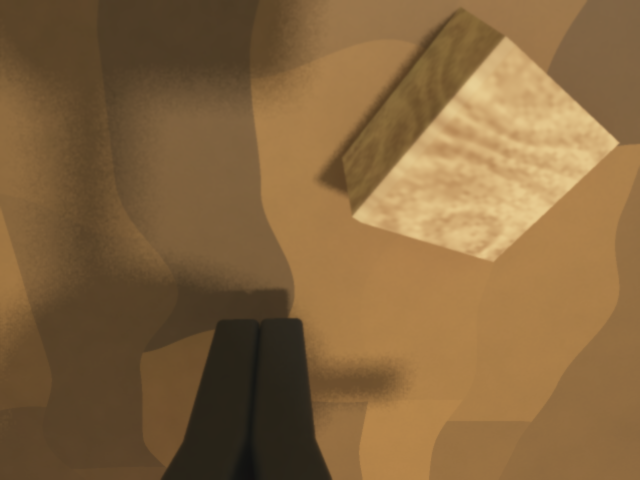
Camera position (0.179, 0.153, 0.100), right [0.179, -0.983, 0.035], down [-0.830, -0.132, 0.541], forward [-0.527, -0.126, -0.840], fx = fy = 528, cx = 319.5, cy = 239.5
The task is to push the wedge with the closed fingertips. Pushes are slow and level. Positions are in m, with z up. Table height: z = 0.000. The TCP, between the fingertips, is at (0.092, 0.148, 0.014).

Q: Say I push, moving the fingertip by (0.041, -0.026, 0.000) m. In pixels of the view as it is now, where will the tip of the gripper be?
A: (426, 217)

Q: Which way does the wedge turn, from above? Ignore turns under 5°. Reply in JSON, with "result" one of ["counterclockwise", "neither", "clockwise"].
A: {"result": "neither"}
